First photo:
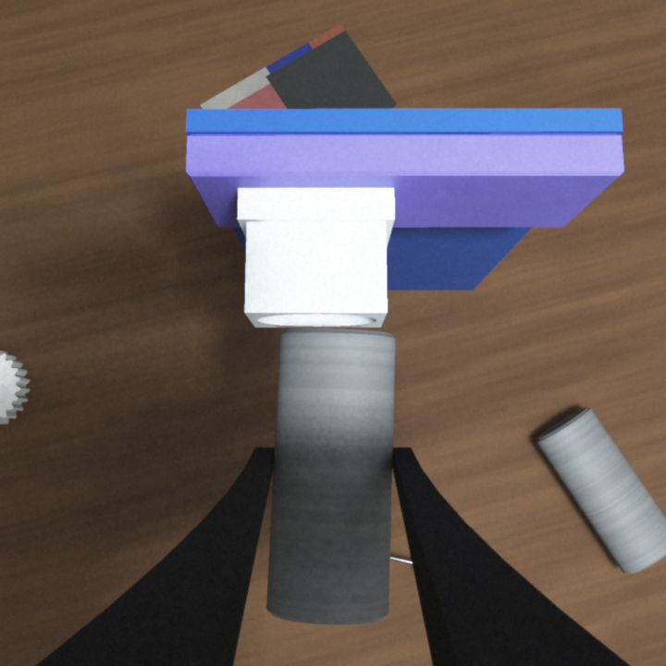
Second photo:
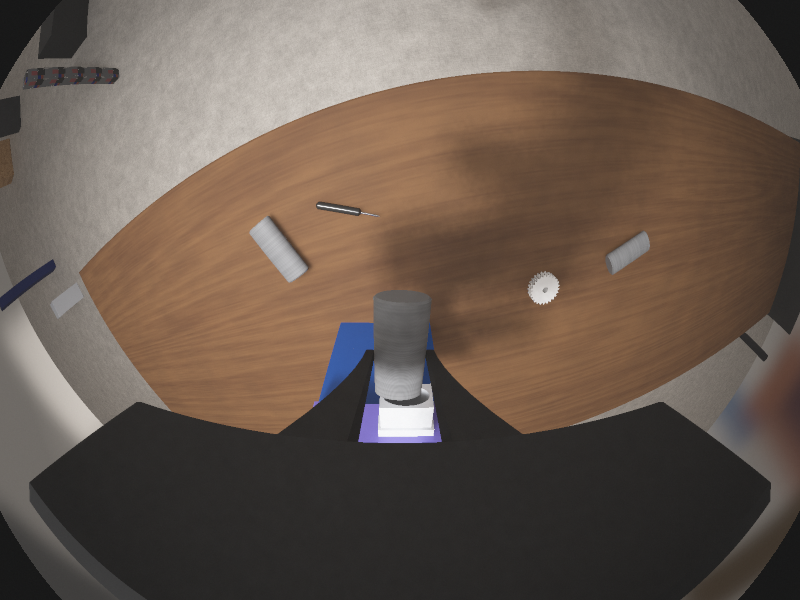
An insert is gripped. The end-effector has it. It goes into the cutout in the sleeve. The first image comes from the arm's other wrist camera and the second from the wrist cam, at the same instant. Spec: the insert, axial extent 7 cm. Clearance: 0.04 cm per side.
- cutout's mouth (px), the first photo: (317, 320)
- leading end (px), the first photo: (337, 332)
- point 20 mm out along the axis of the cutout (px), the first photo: (316, 398)
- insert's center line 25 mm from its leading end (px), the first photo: (334, 430)
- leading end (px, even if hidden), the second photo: (398, 392)
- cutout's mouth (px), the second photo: (406, 395)
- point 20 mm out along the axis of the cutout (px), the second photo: (406, 374)
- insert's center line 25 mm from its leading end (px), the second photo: (399, 363)
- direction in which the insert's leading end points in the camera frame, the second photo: [-0.04, 0.88, 0.47]
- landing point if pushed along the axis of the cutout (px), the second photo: (398, 395)
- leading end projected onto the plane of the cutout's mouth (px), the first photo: (337, 320)

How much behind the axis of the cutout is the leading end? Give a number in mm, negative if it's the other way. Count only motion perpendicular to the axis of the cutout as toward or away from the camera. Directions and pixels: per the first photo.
+0.5

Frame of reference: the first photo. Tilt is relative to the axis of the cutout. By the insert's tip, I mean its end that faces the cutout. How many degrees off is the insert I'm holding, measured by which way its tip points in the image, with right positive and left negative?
2°

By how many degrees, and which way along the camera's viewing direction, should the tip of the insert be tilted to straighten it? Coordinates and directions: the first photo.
2° away from the camera

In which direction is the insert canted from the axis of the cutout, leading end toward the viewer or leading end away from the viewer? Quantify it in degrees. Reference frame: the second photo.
2° toward

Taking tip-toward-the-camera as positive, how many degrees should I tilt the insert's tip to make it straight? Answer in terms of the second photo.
-2 degrees

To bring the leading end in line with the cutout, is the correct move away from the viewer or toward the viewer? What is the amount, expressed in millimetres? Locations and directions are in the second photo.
0.5 mm toward
